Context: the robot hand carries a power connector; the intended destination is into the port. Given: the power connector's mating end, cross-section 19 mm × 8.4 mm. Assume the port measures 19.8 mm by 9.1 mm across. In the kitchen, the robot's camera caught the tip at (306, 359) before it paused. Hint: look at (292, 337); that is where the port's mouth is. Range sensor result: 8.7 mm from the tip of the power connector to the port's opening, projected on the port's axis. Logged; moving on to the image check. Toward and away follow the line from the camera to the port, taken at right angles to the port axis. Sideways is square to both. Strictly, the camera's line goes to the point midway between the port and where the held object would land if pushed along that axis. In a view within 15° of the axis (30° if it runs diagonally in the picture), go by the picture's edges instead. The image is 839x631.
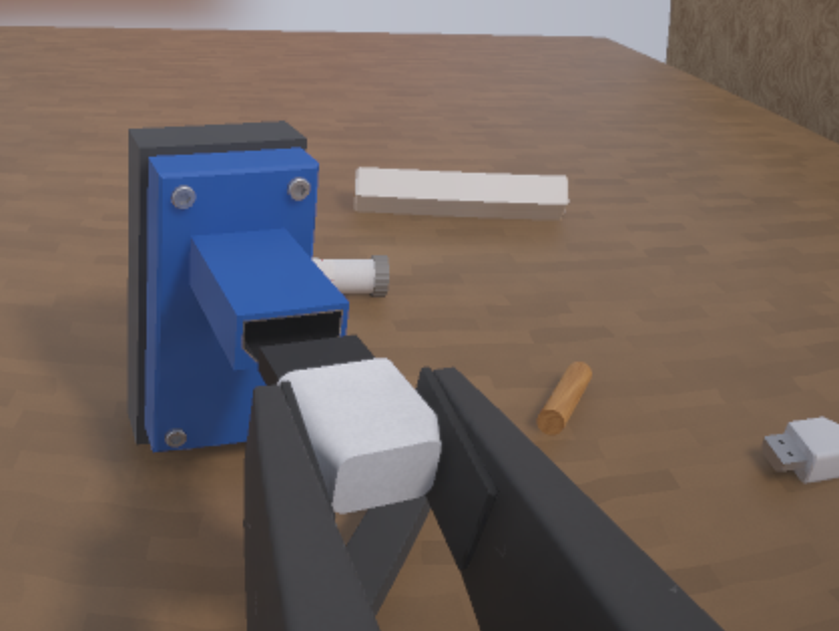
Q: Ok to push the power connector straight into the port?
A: Yes. It's lined up and straight, so slide it straight in.
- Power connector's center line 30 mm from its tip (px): (368, 450)
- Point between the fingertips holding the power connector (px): (348, 413)
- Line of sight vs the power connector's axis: 37 degrees
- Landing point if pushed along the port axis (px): (291, 337)
